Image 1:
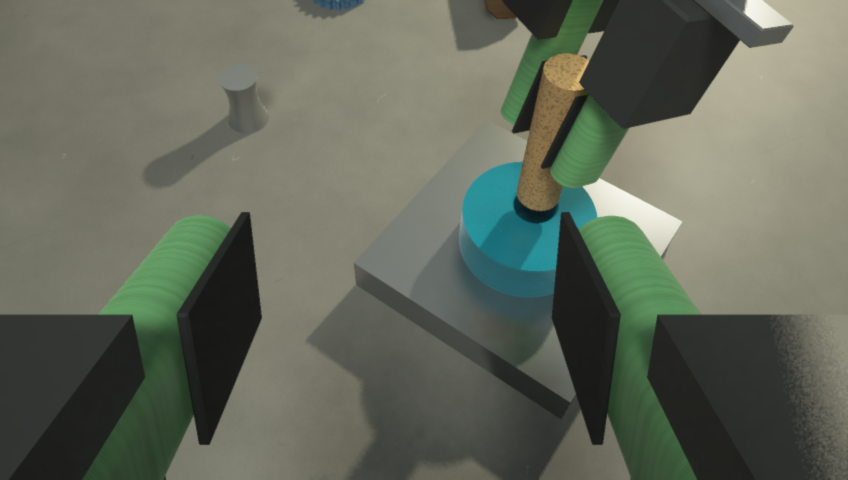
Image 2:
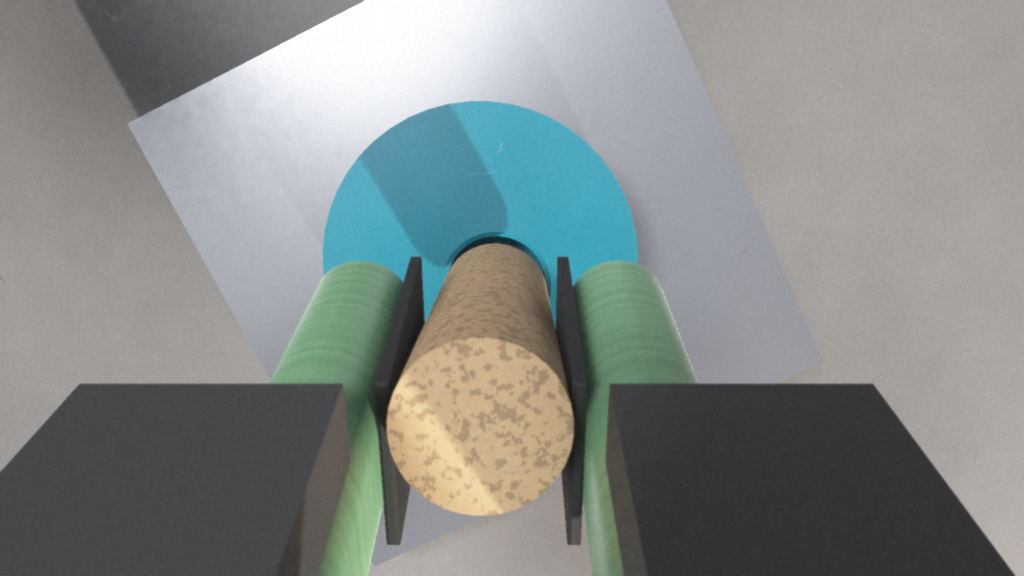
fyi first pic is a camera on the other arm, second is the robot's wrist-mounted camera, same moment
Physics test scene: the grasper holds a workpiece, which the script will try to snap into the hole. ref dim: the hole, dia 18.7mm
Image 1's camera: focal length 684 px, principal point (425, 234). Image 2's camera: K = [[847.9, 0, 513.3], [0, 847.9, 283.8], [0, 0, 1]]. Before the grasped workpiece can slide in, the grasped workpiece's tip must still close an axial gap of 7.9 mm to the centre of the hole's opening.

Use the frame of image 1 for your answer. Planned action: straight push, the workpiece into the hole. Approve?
Yes. It's lined up and straight, so guide it straight in.
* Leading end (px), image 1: (538, 193)
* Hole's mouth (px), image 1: (535, 204)
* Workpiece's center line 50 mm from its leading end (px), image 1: (560, 108)
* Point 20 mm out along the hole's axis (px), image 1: (542, 175)
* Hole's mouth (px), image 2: (496, 286)
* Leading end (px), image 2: (495, 295)
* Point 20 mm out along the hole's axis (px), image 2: (493, 309)
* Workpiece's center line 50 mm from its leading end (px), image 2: (486, 376)
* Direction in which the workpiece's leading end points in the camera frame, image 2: [0.00, -0.18, 0.98]
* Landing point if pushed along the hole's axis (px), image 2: (496, 286)
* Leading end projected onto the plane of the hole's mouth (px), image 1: (535, 204)
